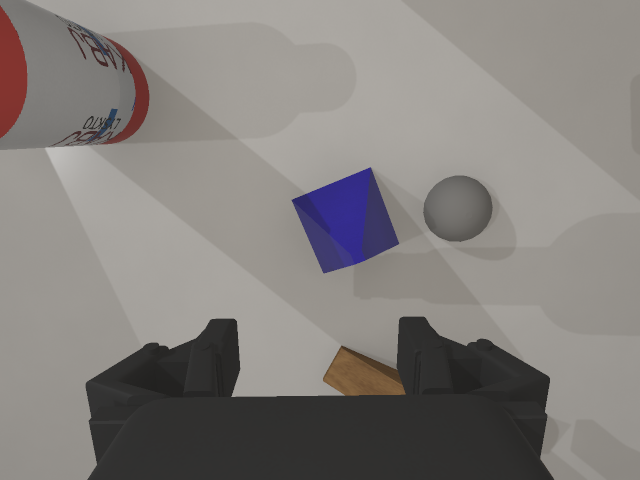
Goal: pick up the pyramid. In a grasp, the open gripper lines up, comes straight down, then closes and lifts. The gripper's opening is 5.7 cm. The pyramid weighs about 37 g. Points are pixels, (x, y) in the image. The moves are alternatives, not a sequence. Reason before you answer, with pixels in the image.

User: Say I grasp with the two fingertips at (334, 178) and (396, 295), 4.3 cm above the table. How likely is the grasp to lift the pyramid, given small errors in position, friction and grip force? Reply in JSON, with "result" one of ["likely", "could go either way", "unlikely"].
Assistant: Way in: clear.
The fingers overlap it by 1.7 cm from their tips.
Width at the pads: 1.5 cm
Once gripped, the pads press on it about 20° from head-on.
Weight: about 37 g
Center of mass: (348, 229), 0.2 cm horizontally from the middle of where it's gripped
The pads can hold that.
Answer: {"result": "likely"}

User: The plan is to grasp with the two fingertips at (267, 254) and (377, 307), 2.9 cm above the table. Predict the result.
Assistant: Way in: clear.
The fingers overlap it by 0.3 cm from their tips.
They meet a corner or a slope.
That's too steep for friction to hold.
Answer: It slips out as the fingers close.
